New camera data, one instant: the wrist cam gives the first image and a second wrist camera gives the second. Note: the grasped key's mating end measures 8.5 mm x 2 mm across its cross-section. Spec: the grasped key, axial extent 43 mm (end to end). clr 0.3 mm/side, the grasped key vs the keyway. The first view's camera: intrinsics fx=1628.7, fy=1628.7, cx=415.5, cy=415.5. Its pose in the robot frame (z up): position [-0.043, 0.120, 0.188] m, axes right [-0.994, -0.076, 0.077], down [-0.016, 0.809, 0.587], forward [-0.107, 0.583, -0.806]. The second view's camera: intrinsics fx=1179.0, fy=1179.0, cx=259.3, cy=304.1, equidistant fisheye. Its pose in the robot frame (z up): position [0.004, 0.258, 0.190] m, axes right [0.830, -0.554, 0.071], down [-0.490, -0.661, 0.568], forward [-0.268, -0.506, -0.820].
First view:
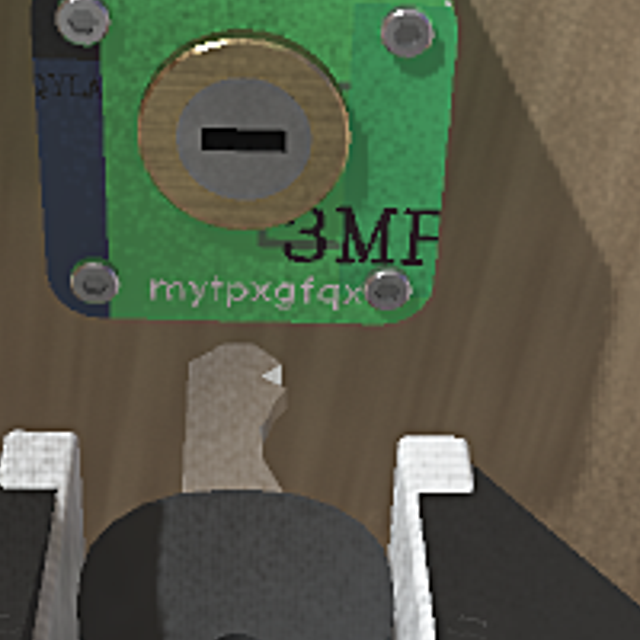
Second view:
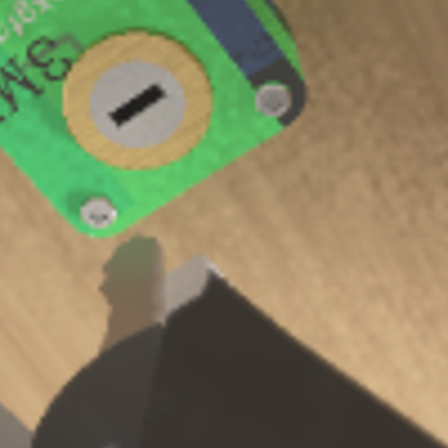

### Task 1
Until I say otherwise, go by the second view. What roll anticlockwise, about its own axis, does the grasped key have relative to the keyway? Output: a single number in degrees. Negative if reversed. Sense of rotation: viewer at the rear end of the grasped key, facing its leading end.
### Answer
0
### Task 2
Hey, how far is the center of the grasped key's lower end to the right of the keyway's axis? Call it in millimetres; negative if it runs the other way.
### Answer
0
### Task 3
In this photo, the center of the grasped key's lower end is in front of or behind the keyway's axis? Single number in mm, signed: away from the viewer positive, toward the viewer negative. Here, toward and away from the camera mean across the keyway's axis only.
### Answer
0
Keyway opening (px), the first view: (244, 140)
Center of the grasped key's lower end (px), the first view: (239, 353)
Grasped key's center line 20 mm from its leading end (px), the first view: (238, 497)
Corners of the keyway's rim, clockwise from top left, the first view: (201, 127), (287, 130), (286, 152), (201, 149)
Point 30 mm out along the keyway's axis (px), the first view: (241, 286)
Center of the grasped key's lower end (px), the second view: (130, 247)
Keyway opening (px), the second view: (137, 105)
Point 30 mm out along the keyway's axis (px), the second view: (132, 203)
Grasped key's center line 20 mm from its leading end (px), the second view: (126, 346)
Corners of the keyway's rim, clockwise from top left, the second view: (107, 114), (156, 82), (167, 95), (118, 127)
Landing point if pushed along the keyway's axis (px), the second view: (137, 103)
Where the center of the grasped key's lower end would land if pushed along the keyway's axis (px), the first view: (242, 141)
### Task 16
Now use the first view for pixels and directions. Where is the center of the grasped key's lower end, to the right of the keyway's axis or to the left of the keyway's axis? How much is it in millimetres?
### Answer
0 mm
